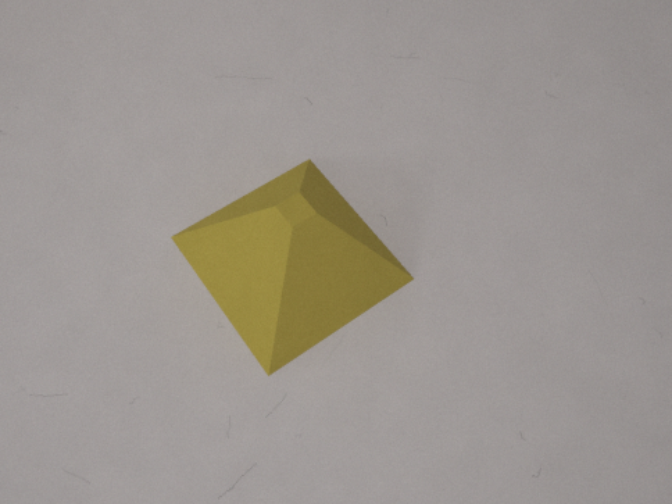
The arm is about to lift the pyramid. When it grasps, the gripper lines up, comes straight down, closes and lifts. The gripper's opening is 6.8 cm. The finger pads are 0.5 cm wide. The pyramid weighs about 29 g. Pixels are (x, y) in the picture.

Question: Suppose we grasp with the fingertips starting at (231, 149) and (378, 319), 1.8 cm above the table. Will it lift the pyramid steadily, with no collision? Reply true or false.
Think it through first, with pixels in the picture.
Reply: Way in: clear.
The fingers overlap it by 1.0 cm from their tips.
They meet a corner or a slope.
That's too steep for friction to hold.
Answer: false
